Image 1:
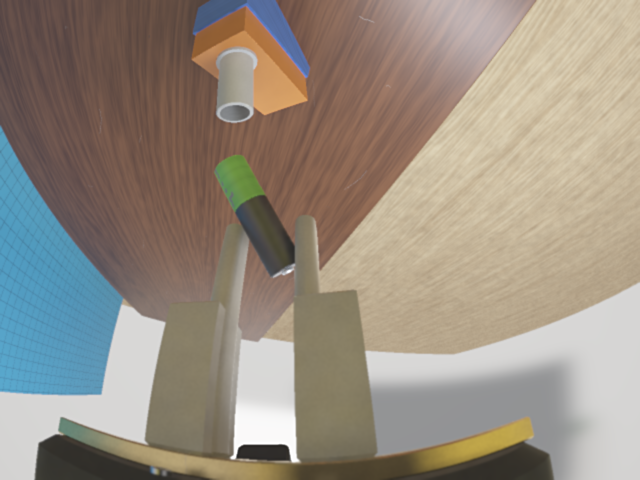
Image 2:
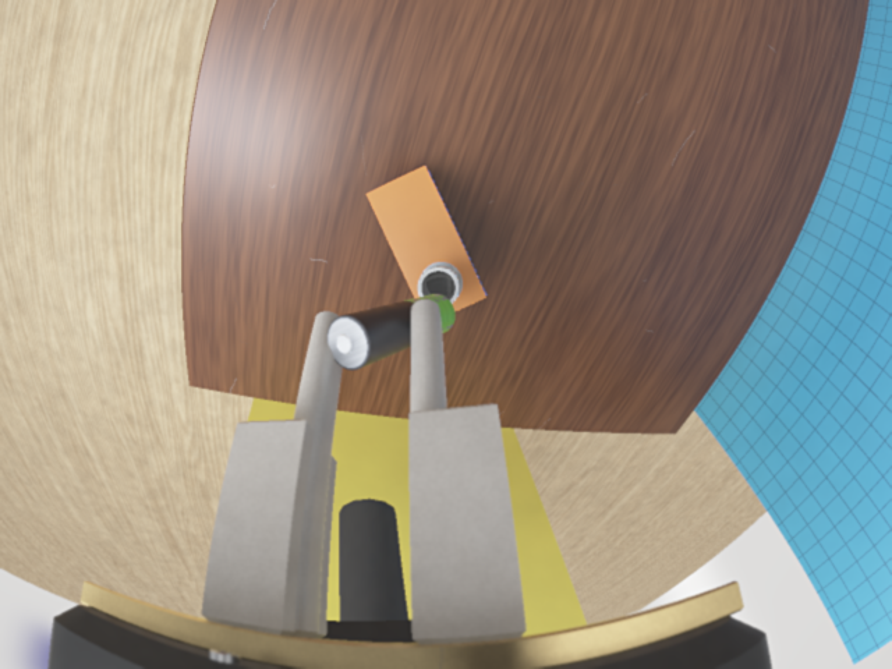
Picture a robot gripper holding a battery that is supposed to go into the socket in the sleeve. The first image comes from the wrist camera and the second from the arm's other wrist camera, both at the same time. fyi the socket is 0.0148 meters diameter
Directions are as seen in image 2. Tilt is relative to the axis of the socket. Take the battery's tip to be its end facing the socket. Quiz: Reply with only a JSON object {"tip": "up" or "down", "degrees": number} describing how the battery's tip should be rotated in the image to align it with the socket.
{"tip": "down", "degrees": 2}
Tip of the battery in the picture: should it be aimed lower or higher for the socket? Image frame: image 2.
lower
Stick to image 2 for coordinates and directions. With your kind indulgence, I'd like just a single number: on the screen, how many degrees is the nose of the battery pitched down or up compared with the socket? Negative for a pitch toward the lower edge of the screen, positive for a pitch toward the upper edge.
+2°
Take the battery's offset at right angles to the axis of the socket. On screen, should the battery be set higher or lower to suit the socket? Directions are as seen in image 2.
higher
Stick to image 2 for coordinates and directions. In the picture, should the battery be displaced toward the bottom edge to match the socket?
No
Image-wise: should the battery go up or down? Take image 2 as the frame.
Up
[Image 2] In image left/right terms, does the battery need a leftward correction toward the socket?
Yes
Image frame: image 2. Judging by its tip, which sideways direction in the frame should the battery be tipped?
Left
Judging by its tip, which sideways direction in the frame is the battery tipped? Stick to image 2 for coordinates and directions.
Right
